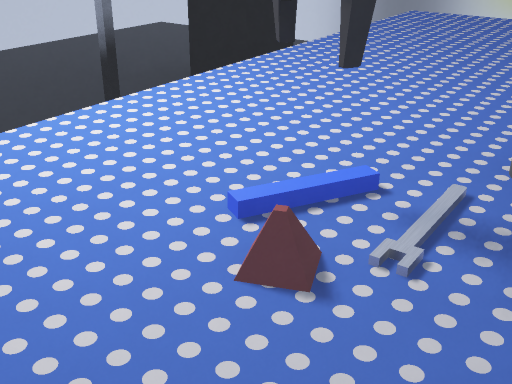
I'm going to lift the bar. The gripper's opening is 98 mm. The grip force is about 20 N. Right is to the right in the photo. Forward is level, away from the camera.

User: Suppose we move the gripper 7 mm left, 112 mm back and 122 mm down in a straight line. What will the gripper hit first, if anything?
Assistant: Nothing
